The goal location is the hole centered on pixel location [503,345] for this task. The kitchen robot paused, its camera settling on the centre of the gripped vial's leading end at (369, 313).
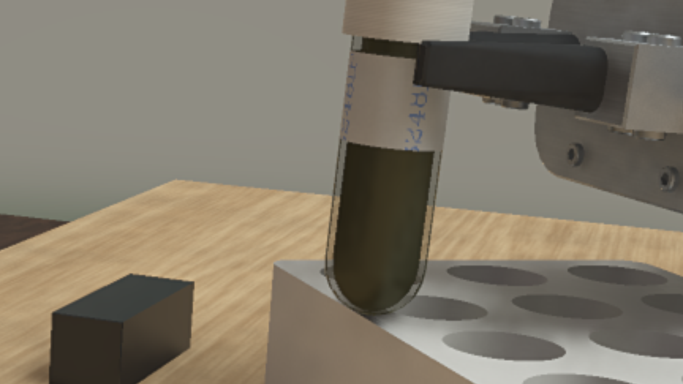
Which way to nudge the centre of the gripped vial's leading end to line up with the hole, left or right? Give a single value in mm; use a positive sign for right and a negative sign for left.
+25.8
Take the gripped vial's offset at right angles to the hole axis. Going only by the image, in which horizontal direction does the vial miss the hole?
Leftward
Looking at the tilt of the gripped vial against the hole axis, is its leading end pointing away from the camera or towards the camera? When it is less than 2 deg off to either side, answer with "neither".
neither
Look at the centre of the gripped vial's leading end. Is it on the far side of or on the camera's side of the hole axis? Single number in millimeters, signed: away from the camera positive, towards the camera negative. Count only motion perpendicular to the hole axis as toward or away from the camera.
+13.3
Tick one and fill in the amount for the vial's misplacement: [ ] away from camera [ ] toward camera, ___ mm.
Away from camera, 13.3 mm
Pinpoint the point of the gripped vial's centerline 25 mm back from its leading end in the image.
(385, 187)
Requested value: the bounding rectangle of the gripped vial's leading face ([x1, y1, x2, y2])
[359, 311, 379, 315]
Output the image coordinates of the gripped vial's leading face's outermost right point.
(379, 314)
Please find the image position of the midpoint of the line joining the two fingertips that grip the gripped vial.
(390, 57)
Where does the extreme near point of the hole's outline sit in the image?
(504, 359)
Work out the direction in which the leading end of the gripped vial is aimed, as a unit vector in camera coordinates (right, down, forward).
[-0.10, 0.97, 0.21]
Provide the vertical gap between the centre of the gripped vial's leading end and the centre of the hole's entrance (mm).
0.7
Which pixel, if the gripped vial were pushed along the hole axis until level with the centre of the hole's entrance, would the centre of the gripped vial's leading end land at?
(368, 316)
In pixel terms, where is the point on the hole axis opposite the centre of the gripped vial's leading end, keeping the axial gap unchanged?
(504, 341)
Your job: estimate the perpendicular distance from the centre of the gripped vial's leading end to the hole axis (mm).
29.0
